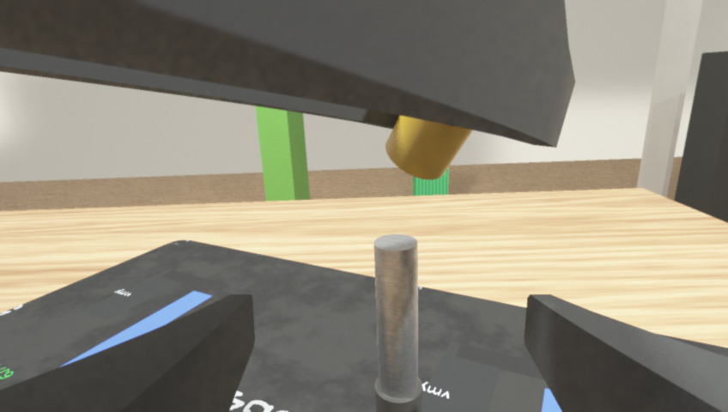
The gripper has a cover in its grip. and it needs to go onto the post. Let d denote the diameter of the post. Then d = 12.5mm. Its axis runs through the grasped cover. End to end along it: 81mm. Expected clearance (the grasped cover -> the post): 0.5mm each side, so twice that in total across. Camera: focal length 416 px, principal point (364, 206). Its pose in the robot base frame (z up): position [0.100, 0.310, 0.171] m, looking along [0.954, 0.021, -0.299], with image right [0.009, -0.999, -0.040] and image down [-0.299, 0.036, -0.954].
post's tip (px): (395, 242)
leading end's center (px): (415, 157)
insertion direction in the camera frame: [0.04, 0.95, 0.30]
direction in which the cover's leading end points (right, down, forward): [-0.36, 0.67, 0.65]
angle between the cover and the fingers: 72°
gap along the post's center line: 25 mm
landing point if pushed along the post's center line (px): (415, 245)
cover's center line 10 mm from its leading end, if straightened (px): (414, 118)
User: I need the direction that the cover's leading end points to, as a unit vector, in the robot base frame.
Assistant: [0.42, 0.39, -0.82]
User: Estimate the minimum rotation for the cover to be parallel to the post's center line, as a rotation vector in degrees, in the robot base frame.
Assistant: [-24, 26, 0]
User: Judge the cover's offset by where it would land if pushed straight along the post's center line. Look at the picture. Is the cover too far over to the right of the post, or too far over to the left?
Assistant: right
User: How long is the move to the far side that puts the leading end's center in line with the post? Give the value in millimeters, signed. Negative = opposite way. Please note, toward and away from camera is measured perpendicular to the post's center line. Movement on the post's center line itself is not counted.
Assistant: 3
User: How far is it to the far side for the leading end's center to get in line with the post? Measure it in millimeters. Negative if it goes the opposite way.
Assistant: 3
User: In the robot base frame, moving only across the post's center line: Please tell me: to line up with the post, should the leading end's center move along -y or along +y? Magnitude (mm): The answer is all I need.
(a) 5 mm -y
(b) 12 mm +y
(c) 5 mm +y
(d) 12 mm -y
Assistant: c
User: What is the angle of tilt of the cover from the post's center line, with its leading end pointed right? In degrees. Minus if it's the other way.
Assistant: -25
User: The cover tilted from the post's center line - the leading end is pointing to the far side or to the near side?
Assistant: far side
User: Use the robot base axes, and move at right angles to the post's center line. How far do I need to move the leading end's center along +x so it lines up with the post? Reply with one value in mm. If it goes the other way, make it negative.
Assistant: 3
